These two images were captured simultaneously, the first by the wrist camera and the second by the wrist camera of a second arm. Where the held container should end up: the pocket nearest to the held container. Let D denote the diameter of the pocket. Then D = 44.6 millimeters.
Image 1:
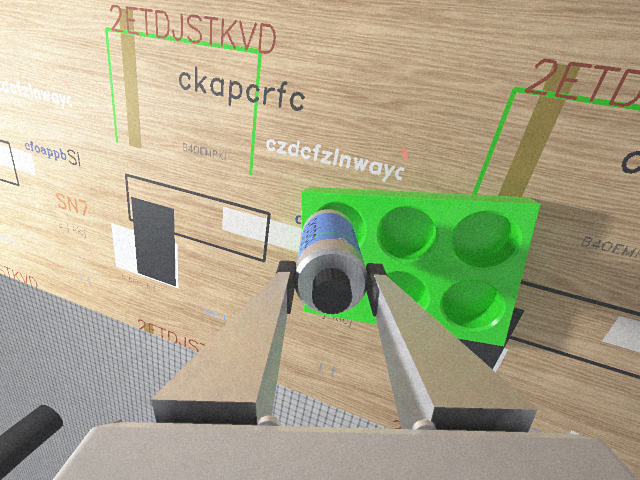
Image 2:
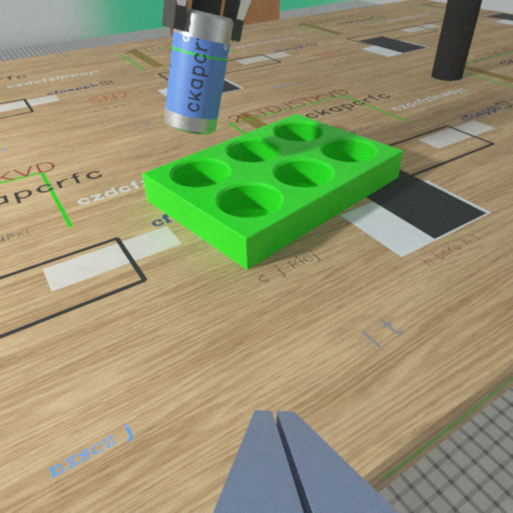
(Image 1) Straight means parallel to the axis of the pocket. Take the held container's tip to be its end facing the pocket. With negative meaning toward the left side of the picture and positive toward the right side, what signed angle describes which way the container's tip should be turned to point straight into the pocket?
+17°
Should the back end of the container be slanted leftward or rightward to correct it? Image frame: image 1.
It should be slanted leftward.
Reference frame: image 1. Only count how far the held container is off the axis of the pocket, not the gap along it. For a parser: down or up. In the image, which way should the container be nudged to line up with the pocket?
down
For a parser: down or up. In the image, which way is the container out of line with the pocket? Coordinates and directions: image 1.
up
